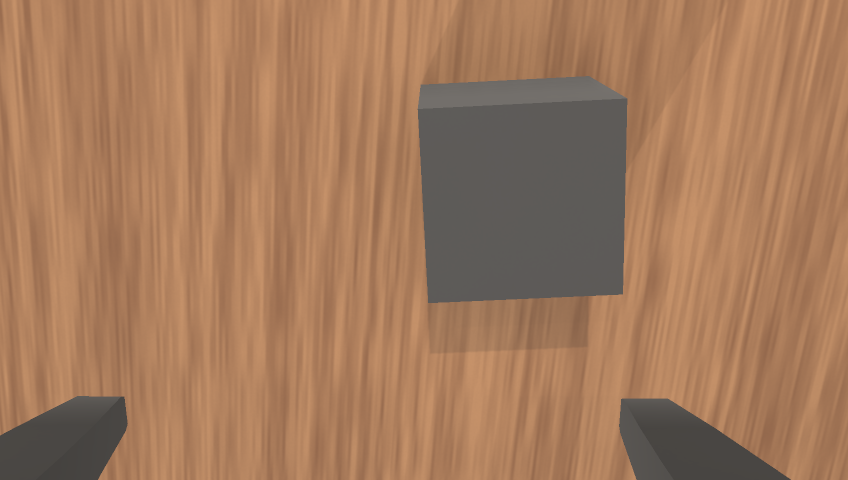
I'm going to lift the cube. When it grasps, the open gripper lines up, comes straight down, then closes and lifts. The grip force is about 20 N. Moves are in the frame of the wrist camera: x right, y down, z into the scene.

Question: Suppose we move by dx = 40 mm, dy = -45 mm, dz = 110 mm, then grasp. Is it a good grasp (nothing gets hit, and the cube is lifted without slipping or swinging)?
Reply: Yes.

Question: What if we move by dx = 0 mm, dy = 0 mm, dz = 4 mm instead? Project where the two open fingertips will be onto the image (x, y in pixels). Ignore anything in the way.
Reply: (135, 405) and (614, 407)

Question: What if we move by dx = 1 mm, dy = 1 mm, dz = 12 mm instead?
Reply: (152, 403) and (607, 405)
